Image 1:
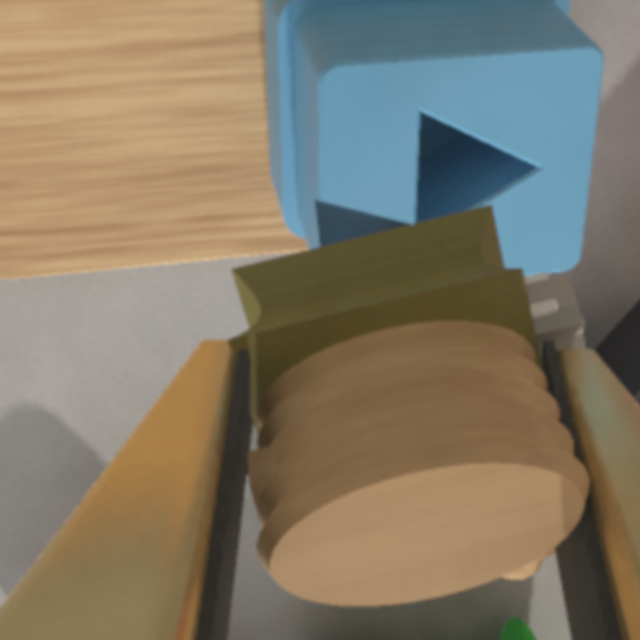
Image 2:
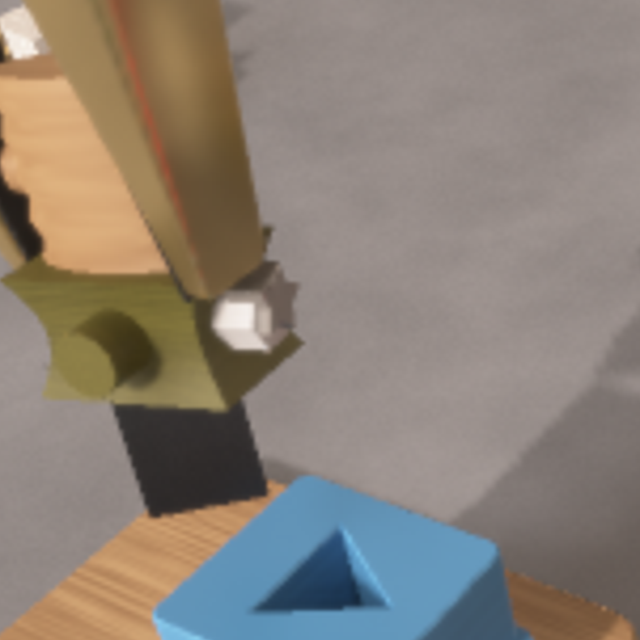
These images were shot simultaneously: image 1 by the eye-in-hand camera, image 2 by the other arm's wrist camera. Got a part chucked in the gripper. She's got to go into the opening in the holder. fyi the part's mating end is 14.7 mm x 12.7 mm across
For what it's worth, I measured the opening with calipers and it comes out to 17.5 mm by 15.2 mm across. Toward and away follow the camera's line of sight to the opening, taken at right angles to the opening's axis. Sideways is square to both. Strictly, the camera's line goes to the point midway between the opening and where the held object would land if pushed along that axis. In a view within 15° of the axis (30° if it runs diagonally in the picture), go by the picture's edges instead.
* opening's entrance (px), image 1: x=459, y=175
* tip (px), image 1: x=367, y=247
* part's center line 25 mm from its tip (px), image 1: x=388, y=352
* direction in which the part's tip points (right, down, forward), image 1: [-0.06, -0.41, 0.91]
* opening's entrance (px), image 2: x=326, y=579
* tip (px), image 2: x=212, y=491
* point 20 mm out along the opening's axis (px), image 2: x=289, y=458
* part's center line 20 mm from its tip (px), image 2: x=167, y=346
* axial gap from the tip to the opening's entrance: 0.0112 m
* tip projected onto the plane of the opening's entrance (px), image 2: x=235, y=556
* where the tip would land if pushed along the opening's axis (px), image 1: x=347, y=200
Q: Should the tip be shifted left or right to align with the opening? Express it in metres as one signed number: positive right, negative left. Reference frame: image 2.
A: +0.0098
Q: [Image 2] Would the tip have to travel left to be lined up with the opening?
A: no
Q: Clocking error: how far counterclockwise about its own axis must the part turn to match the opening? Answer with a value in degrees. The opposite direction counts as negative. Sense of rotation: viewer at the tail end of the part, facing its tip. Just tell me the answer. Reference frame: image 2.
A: -13
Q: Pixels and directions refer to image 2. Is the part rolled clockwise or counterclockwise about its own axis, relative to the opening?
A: counterclockwise
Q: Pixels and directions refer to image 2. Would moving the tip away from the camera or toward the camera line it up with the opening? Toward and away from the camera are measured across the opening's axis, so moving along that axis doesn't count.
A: toward
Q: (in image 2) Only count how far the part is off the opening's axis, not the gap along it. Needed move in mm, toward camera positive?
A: 9.7 mm
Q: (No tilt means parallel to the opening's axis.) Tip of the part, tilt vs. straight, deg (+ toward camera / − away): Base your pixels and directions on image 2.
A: 11°
